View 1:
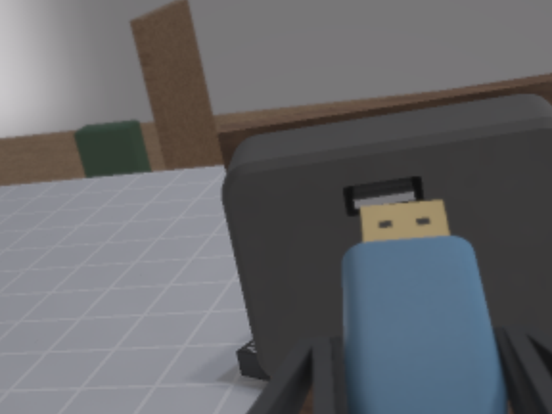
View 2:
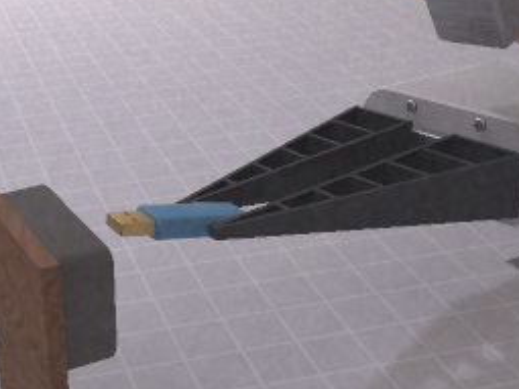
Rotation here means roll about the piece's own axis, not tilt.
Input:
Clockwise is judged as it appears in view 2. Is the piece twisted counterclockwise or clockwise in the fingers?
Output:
Clockwise
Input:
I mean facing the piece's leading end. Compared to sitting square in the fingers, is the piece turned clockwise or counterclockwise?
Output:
Clockwise
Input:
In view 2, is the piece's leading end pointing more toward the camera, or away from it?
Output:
Toward
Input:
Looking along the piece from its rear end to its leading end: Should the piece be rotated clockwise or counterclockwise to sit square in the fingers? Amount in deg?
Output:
Clockwise, 2.5°
